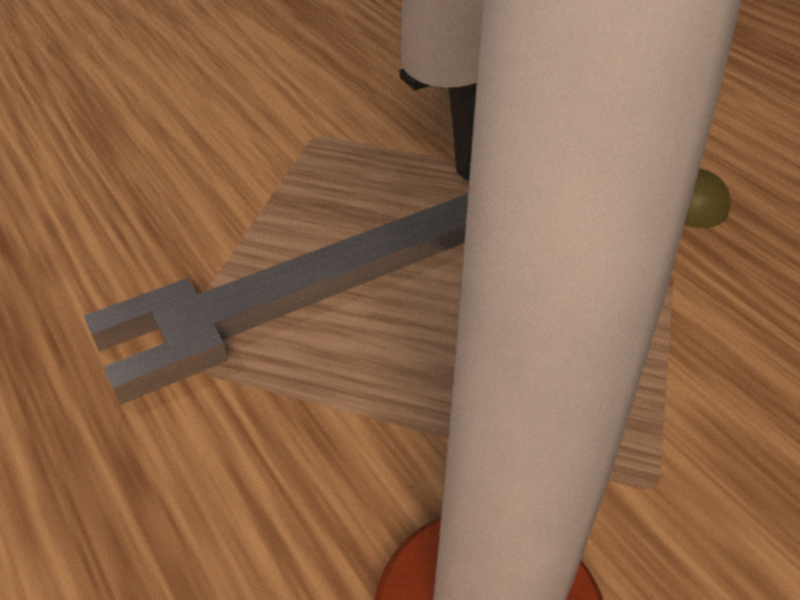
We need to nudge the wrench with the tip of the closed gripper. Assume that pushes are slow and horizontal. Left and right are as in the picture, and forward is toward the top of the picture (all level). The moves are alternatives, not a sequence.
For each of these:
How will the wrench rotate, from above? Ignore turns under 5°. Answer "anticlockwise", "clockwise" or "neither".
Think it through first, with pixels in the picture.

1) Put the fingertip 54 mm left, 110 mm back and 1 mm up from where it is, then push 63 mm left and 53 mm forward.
Center of mass: (336, 268)
Path: (386, 289) to (284, 227)
Looking along the push, its line passes 6 mm right of the center of mass.
Pushing on the right turns it counterclockwise.
Answer: anticlockwise

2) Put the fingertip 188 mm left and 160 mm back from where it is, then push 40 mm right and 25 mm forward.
Center of mass: (336, 268)
Path: (125, 358) to (211, 322)
The line of the push goes through the center of mass.
That leaves almost no lever to turn it.
Answer: neither
